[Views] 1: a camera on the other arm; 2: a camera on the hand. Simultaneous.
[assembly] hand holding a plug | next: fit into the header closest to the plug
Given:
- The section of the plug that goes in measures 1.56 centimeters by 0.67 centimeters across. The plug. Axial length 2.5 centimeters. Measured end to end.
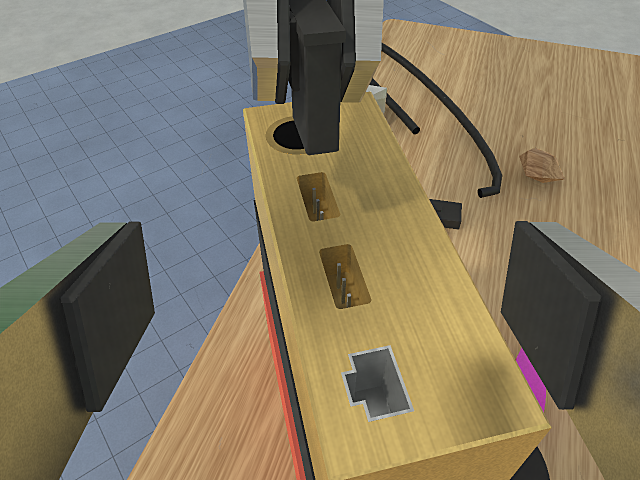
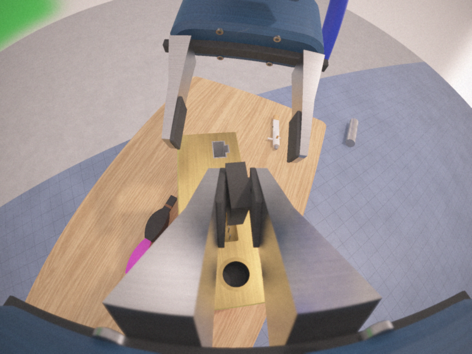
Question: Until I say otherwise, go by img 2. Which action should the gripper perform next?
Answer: Tilt the plug's top 3.9 deg away from the viewer, pivoting on its leading end. Shift the plug 1.9 mm toward the viewer. Then guide it straight in.

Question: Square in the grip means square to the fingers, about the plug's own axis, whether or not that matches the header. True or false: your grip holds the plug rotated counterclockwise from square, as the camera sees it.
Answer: True

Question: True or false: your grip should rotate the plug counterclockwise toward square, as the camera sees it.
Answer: False

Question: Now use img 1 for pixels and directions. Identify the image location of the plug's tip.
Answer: (314,133)

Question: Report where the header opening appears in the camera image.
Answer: (317,195)

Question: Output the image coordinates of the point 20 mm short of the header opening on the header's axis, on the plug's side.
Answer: (316,126)

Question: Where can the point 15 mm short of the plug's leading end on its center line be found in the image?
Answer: (314,65)

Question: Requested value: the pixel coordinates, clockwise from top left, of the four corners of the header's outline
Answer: (295,176), (324,171), (341,216), (309,222)

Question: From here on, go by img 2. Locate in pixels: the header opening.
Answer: (229,226)

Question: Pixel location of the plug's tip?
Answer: (233,208)

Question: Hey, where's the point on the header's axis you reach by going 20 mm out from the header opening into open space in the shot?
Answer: (232,211)

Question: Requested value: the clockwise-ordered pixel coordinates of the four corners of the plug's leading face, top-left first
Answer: (223,192), (238,191), (243,224), (228,226)

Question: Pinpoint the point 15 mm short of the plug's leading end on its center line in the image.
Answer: (236,194)

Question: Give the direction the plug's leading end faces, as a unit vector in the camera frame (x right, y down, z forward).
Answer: [-0.08, 0.46, 0.88]

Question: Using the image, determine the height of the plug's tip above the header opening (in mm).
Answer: 19.5

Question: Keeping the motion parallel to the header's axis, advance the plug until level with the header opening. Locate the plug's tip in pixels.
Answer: (230,223)

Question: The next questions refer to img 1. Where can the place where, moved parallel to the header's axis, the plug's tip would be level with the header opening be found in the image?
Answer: (315,201)
